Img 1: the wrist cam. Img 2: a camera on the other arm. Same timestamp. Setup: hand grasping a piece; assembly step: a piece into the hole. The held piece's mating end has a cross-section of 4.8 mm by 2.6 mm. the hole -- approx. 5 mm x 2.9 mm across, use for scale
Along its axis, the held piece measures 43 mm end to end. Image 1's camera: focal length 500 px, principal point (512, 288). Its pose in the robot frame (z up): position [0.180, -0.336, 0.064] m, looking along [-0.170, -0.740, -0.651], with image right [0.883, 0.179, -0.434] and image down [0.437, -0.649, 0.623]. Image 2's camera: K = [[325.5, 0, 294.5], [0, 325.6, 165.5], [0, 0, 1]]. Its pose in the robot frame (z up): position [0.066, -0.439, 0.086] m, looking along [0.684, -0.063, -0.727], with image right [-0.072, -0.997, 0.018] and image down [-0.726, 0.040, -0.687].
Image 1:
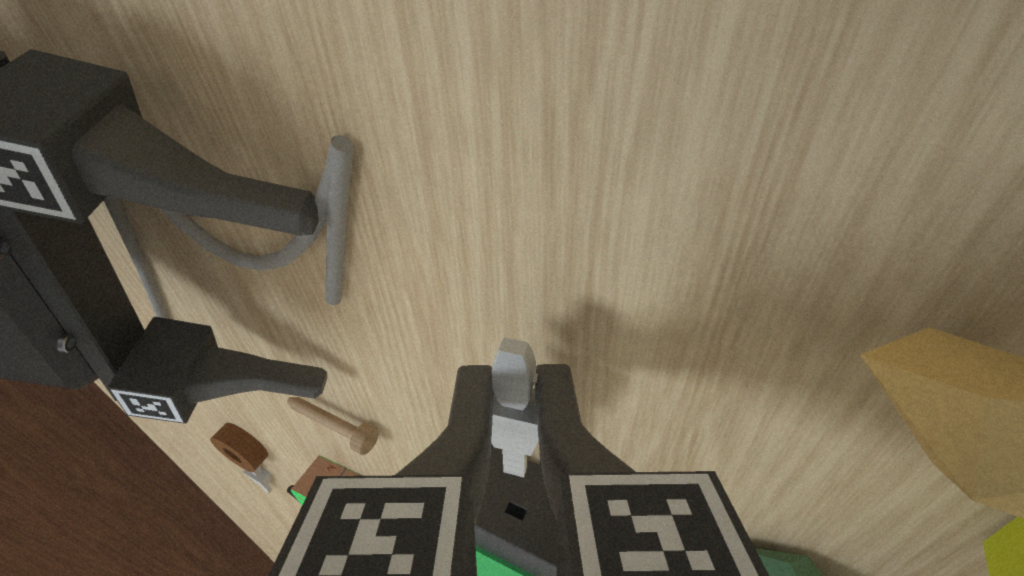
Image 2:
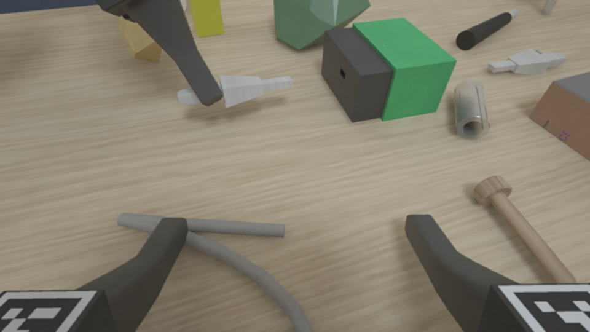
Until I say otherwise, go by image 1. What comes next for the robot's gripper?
Twist the piece 11° clockwise, as seen from its back end. Then guide it straight in.
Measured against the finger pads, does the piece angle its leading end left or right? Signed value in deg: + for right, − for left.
0
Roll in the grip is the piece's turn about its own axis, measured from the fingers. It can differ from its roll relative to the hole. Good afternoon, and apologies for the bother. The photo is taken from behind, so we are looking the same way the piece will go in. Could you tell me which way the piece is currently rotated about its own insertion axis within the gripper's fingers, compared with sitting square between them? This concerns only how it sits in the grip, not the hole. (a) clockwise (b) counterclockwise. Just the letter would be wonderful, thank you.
a
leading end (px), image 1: (515, 469)
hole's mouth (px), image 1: (515, 510)
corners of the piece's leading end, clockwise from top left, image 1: (506, 461), (527, 466), (524, 477), (503, 472)
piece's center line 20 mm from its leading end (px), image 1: (514, 421)
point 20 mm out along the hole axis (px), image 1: (515, 473)
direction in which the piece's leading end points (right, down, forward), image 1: [0.01, 0.73, 0.69]
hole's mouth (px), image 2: (342, 73)
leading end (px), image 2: (291, 81)
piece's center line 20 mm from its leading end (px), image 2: (241, 88)
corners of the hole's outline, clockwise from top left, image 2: (340, 67), (345, 73), (344, 80), (339, 73)
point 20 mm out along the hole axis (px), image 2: (295, 80)
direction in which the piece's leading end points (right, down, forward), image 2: [0.96, -0.19, 0.21]
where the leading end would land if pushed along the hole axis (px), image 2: (342, 73)
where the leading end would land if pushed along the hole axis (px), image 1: (515, 510)
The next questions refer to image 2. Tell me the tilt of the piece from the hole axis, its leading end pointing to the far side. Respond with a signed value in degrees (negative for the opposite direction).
0
